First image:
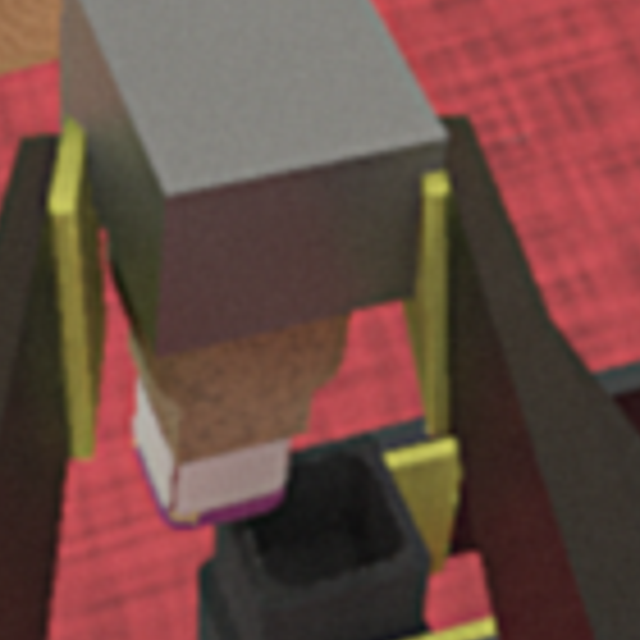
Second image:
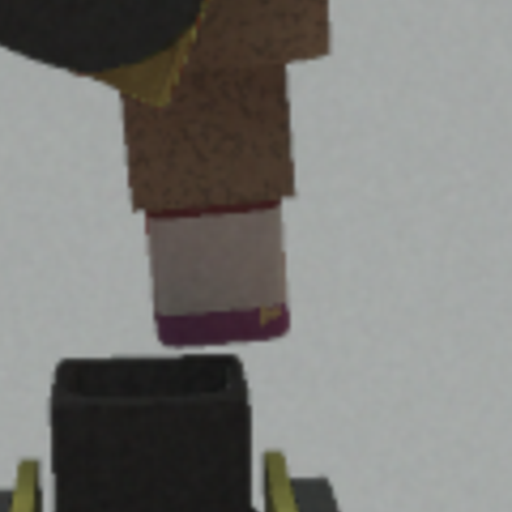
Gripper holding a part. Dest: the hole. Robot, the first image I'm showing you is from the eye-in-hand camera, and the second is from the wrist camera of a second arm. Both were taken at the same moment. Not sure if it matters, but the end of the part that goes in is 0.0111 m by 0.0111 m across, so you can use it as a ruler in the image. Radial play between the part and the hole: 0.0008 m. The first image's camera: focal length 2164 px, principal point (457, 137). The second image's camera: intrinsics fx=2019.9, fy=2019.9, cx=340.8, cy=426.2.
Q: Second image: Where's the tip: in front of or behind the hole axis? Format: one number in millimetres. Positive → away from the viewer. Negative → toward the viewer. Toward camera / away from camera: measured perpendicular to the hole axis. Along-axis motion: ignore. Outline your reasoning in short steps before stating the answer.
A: The second image: tip at (221, 328), hole at (149, 376)
The first image: tip at (208, 472), hole at (320, 516)
Let g be the gap along the axis, d the offset away from the second image's camera, and s the offset to the right in the second image
s ≈ 6.1 mm
In the second image it looks 3.8 mm out along the axis: 0.97 g + 0.23 d = 3.8
In the first image it looks -9.9 mm across the axis (right is positive): -0.94 d - 0.35 s = -9.9
Solving: g = 2.0 mm, d = 8.3 mm
Answer: 8.3
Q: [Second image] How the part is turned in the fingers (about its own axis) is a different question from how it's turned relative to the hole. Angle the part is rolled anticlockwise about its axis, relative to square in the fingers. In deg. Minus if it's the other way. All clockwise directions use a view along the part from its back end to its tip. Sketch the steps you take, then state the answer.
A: Across its tip, its midline runs from (159, 334) to (283, 322)
Square in the fingers, that would run from (161, 329) to (282, 327)
So it's rolled about 17° anticlockwise
Answer: 17
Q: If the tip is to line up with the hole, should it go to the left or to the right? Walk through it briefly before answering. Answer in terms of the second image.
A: Tip at (221, 328), hole at (149, 376)
Gap along the axis ≈ 2.0 mm
Pushed straight in, it lands at (222, 351)
Its miss has a component of 73.6 px to the right
Scale that way ≈ 12.14 px/mm
Offset = 73.6 / 12.14 = 6.1 mm
Answer: left
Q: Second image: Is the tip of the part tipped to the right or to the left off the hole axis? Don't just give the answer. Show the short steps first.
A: Tip at (221, 328)
20 mm back along its center line: (201, 91)
If it were straight, that would be at (216, 89)
The difference has a component of 14.6 px to the left
At about 12.27 px/mm, that's 14.6 / 12.27 = 1.2 mm
Its back end leans asin(1.2 / 20) = 3° that way, so its tip points to the right
Answer: right
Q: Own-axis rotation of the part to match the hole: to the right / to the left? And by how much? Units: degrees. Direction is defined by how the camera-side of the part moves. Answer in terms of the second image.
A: 1 degree left
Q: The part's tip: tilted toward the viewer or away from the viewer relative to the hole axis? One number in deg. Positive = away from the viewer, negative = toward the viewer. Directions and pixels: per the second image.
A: 3
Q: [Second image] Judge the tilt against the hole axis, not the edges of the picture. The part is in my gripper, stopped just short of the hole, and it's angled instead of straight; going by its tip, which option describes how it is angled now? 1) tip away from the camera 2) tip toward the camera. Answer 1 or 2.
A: 1
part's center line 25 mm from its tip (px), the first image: (226, 284)
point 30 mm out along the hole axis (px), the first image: (330, 278)
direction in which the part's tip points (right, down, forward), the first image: [-0.14, 0.70, 0.70]
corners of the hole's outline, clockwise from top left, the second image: (72, 361), (224, 356), (231, 392), (68, 397)
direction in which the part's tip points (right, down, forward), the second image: [0.06, 0.95, 0.31]
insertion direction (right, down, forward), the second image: [0.01, 0.97, 0.25]
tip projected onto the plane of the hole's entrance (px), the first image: (208, 487)
